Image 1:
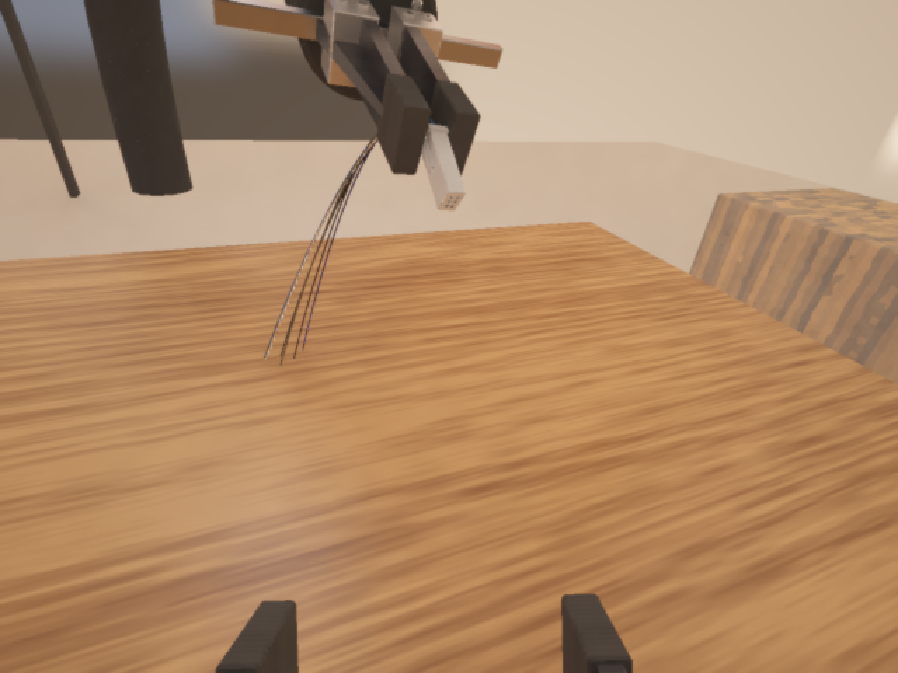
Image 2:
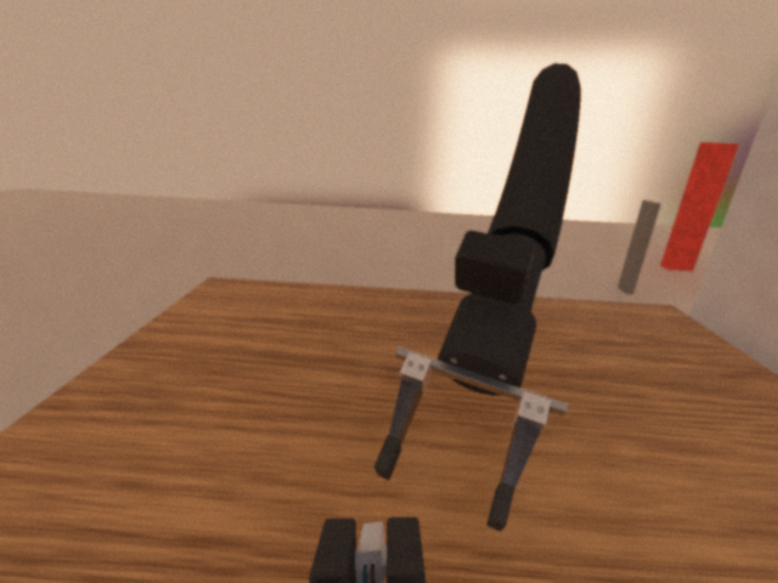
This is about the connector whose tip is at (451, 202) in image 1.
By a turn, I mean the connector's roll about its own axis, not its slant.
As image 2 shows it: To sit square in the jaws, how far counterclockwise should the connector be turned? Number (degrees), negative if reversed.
-5
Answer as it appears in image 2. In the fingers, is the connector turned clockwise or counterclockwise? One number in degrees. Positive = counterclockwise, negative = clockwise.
5
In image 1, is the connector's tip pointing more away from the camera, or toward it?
Toward
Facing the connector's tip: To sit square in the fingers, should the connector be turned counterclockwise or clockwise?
Counterclockwise
